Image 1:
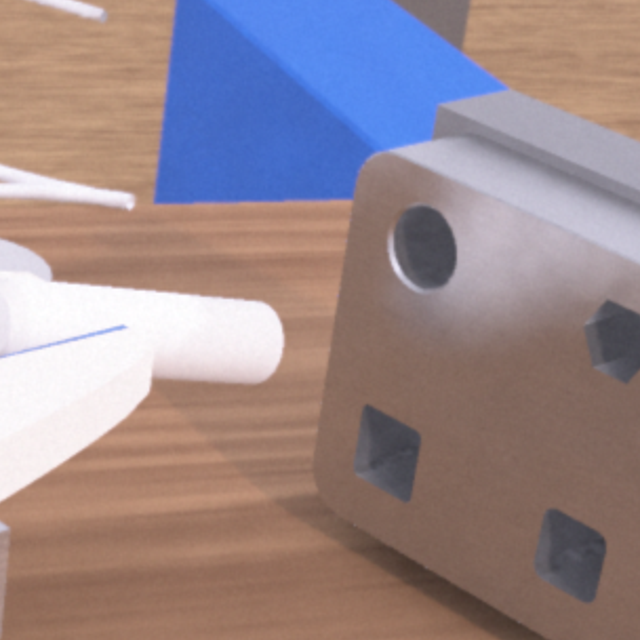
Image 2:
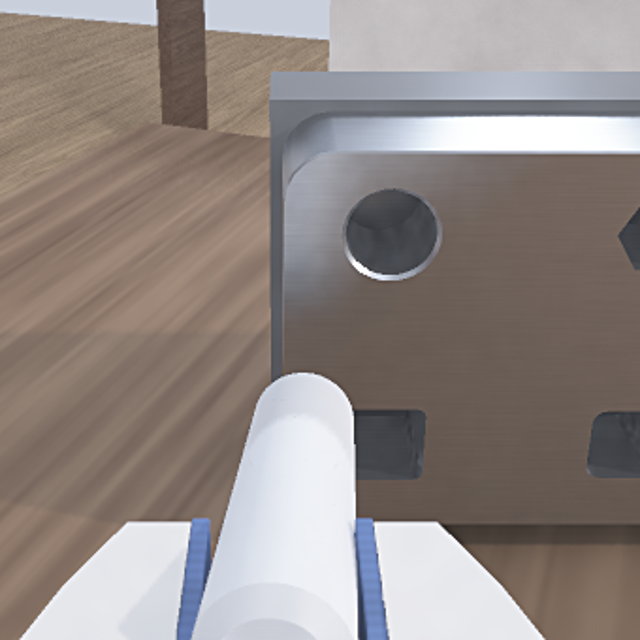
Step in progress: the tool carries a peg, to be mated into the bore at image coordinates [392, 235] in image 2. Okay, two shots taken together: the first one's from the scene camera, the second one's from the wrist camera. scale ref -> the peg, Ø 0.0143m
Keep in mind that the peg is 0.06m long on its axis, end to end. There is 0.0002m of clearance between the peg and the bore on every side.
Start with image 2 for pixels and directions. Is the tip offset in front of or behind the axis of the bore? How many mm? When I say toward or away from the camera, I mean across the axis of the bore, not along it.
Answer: behind, 16.8 mm
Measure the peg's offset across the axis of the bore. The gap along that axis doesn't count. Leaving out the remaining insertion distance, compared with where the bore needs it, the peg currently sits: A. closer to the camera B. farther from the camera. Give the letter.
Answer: B
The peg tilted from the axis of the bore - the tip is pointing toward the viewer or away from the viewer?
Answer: away
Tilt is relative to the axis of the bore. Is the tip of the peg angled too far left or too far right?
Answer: Too far right
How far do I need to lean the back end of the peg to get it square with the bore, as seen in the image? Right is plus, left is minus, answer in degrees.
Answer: 2°
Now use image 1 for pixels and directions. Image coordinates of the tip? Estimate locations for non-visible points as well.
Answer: x=261, y=343
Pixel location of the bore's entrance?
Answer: x=422, y=248
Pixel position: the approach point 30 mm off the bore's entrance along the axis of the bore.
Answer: x=300, y=280
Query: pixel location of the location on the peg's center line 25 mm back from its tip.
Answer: x=155, y=335
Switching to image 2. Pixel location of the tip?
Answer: x=304, y=416
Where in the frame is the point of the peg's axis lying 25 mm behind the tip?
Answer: x=294, y=491
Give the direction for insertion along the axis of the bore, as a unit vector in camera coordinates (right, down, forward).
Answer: [0.00, -0.36, 0.93]
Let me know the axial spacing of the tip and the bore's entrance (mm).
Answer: 21.6 mm
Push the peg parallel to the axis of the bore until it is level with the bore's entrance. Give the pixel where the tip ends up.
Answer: x=301, y=340
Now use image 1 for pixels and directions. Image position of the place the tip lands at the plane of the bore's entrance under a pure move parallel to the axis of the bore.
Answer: x=347, y=319
